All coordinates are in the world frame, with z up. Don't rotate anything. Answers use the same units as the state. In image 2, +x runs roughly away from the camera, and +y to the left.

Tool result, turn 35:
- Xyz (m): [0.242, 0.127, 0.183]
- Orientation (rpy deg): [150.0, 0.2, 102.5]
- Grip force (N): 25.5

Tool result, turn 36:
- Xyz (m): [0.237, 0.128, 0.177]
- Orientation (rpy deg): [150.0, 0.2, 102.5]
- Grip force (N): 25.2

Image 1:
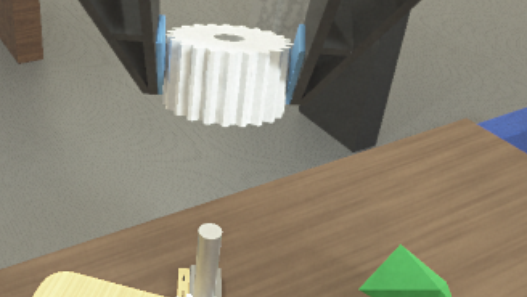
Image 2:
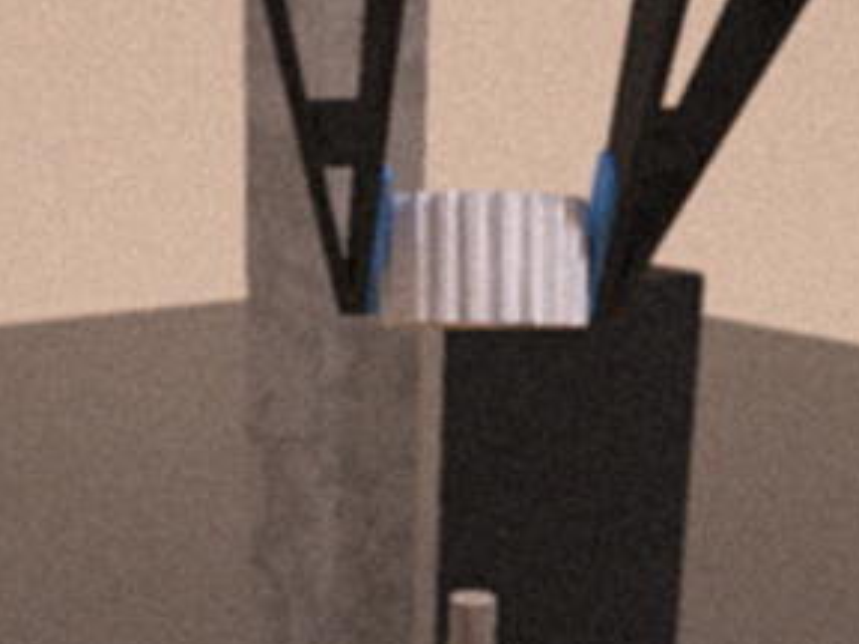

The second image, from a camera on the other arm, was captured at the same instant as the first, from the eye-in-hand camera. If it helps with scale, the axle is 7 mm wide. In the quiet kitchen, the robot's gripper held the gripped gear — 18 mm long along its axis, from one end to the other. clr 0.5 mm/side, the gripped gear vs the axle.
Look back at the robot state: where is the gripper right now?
[0.237, 0.128, 0.177]
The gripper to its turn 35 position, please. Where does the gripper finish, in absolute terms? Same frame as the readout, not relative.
[0.242, 0.127, 0.183]
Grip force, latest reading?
25.2 N
